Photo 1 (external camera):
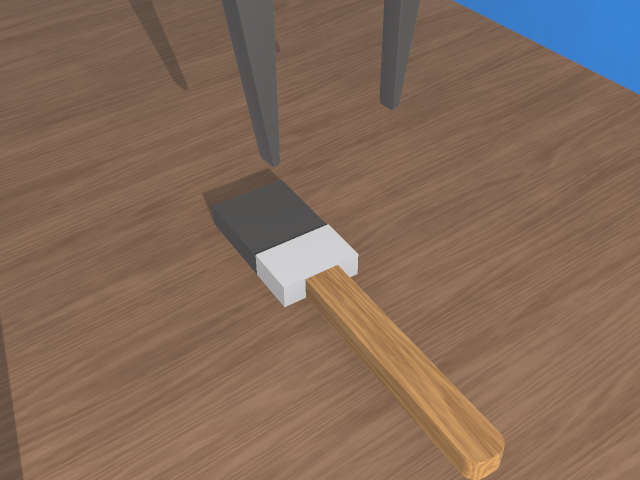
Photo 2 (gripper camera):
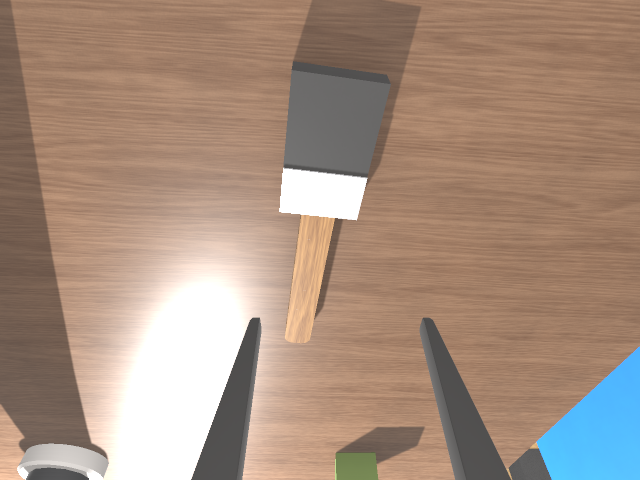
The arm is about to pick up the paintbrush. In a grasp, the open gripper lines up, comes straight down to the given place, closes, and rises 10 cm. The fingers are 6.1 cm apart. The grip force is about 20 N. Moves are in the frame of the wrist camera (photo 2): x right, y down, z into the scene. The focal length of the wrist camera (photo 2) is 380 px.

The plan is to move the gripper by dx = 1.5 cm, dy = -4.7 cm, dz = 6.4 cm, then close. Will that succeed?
No.
